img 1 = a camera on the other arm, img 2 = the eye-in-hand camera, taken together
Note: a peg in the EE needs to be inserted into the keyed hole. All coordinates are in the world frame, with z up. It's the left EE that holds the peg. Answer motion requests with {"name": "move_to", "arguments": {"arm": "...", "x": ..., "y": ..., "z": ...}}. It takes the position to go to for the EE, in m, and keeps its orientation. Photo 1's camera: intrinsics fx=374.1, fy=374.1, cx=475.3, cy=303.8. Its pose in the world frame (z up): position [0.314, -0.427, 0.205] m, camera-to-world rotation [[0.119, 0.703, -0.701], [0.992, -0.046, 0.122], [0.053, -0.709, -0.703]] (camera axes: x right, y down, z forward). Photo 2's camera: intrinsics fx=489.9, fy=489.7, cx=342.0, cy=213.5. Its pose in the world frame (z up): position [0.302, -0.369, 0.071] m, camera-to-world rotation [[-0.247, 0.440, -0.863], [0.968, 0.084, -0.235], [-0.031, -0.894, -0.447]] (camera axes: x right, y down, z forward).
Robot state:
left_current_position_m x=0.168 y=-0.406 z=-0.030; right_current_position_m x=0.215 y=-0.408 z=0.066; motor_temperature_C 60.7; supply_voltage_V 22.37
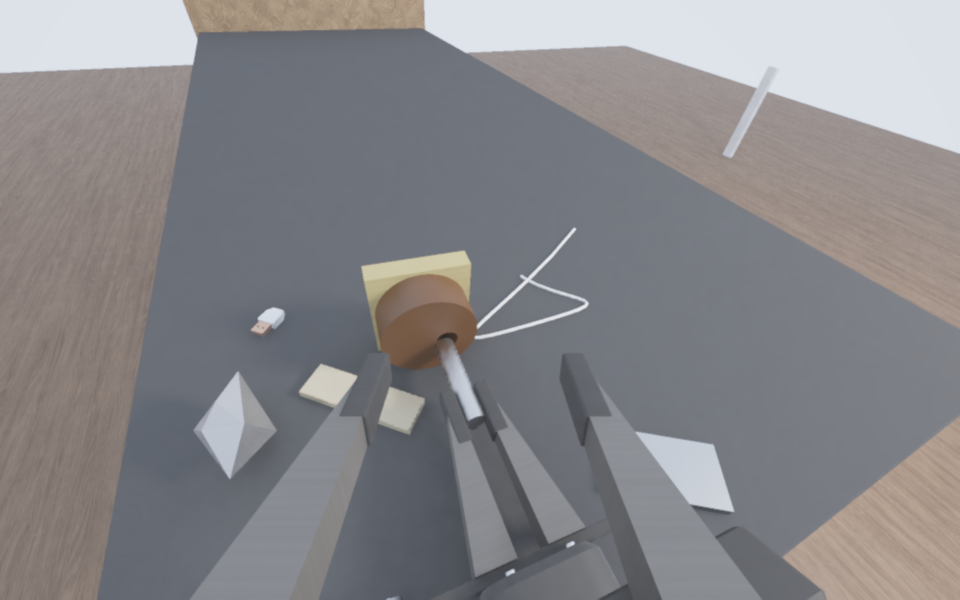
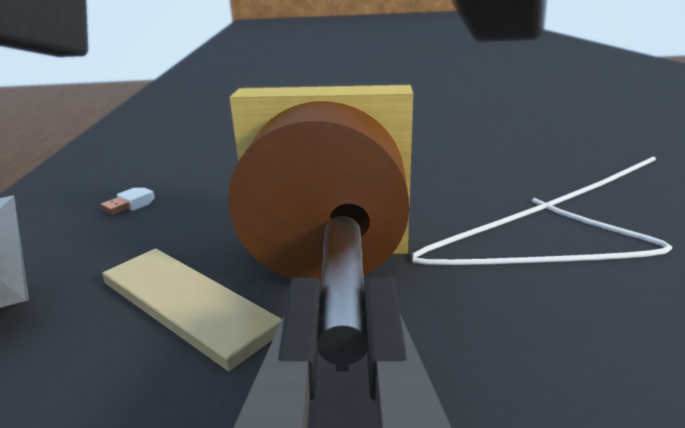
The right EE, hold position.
{"name": "move_to", "arguments": {"arm": "right", "x": 0.215, "y": -0.408, "z": 0.066}}
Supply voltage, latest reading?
22.37 V
